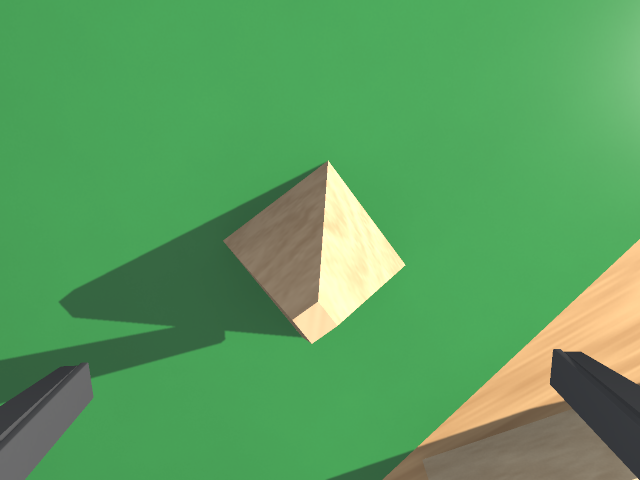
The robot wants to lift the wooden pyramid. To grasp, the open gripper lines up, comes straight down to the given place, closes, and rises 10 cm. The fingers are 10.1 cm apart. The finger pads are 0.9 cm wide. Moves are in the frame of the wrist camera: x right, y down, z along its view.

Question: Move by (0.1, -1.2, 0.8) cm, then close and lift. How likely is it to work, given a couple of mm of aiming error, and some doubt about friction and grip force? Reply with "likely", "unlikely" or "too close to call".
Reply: likely
